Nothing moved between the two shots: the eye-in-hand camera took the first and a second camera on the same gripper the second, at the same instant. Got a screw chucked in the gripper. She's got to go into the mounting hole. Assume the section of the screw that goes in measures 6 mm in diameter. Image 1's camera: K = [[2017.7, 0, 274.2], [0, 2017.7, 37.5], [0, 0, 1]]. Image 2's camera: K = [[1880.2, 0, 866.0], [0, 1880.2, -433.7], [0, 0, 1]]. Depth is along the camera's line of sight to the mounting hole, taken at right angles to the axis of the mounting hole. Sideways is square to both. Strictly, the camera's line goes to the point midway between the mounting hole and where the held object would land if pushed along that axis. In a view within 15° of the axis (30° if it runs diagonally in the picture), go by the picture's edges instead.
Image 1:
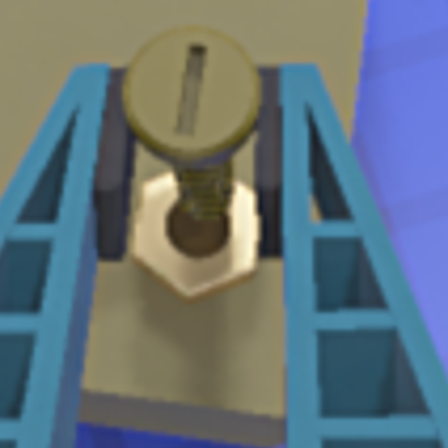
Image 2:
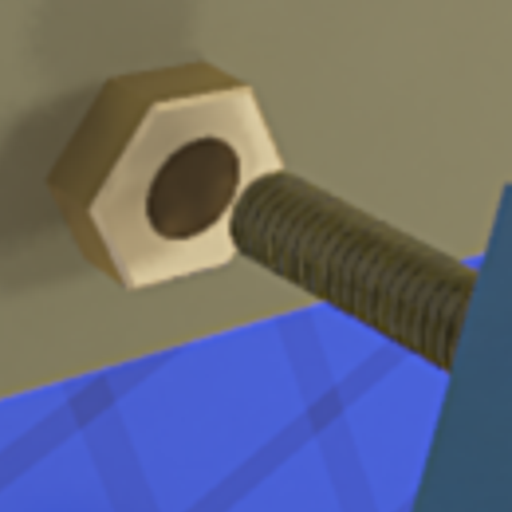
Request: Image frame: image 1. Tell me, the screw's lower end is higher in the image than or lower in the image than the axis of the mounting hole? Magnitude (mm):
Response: 2 mm higher

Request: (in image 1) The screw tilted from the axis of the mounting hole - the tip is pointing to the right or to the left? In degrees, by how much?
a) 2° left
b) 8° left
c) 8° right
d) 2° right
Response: d

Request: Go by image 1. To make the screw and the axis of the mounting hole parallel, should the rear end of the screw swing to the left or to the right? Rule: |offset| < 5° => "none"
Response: none
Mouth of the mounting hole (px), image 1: (198, 225)
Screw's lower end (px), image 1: (207, 192)
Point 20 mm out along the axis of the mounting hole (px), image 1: (199, 182)
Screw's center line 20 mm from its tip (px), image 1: (199, 145)
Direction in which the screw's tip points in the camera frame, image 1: [0.00, 0.29, 0.96]
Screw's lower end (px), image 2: (264, 212)
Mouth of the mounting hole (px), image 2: (194, 188)
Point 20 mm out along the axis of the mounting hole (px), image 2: (375, 302)
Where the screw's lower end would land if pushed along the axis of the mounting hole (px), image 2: (225, 188)
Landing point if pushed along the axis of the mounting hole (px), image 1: (206, 202)
